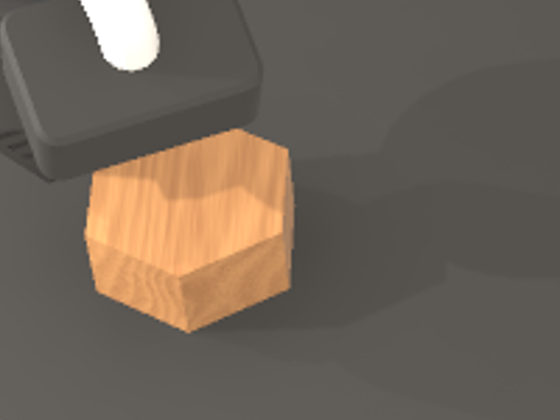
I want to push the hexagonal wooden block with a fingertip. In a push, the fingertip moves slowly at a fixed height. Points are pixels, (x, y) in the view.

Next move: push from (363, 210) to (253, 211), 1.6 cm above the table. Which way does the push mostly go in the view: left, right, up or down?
left

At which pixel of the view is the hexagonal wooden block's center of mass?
(192, 220)

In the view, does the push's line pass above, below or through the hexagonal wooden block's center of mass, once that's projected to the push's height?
Through it

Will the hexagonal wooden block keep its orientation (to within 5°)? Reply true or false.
true
